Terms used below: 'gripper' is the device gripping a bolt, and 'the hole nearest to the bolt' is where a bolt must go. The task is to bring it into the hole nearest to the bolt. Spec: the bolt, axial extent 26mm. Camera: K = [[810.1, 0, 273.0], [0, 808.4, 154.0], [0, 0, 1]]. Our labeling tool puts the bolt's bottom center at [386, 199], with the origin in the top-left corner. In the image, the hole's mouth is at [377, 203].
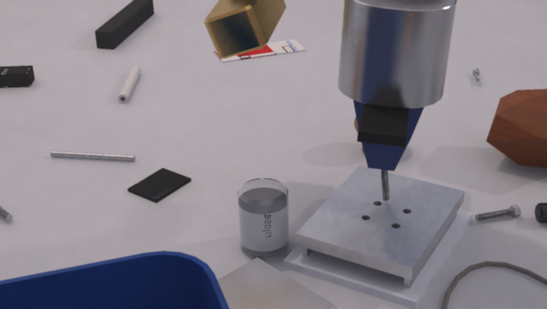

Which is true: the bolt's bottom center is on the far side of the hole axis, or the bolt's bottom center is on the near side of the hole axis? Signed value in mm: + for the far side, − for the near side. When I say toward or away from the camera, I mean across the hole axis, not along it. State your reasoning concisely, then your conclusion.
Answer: Bottom at [386, 199], hole at [377, 203]
Gap along the axis ≈ 2.2 mm
Pushed straight in, it lands at [386, 202]
Its miss has a component of 1.3 px to the far side
Scale that way ≈ 0.96 px/mm
Offset = 1.3 / 0.96 = 1.4 mm
Answer: 1.4
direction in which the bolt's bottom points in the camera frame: [0.13, 0.88, 0.46]
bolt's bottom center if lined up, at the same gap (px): [377, 200]
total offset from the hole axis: 4.8 mm
